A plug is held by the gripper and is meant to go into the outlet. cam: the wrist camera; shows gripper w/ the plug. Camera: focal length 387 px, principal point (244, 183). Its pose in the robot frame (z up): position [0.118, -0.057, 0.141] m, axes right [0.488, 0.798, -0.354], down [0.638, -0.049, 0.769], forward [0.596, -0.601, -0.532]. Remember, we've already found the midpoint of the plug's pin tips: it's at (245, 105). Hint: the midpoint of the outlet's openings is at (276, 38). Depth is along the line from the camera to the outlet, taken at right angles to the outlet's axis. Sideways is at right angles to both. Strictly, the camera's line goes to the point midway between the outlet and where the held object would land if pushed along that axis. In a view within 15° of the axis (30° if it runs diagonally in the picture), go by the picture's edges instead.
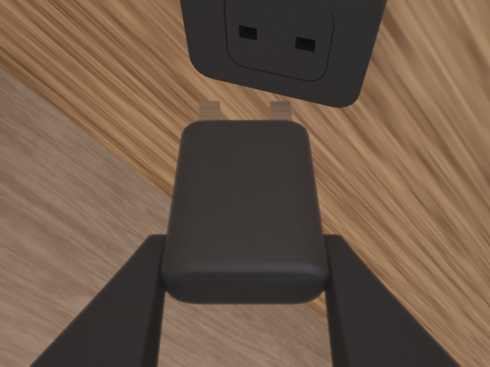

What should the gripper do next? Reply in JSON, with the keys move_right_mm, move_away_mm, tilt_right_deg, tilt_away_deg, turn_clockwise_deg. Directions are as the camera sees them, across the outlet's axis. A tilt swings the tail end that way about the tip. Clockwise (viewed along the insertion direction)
{"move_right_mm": -1.5, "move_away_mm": -0.1, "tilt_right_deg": -18, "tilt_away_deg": 12, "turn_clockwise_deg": -1}
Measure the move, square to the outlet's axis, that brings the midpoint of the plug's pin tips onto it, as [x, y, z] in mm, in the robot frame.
[-1.3, -0.8, 0.0]
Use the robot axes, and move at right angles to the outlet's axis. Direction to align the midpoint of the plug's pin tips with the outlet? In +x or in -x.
-x
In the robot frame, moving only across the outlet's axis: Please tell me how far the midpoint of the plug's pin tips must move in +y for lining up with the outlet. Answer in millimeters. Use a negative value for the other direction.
-0.8
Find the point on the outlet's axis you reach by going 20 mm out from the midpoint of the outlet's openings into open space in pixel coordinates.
(257, 72)
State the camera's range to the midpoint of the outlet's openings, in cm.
15.2 cm
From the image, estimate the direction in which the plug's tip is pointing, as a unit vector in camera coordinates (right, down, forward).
[0.00, -0.78, 0.63]
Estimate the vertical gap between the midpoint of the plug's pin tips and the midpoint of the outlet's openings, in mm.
35.7
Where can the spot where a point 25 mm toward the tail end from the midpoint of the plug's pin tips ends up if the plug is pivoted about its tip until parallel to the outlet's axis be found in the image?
(213, 163)
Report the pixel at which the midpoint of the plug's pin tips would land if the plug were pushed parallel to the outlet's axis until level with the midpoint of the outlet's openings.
(279, 40)
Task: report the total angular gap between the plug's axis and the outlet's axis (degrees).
21.1
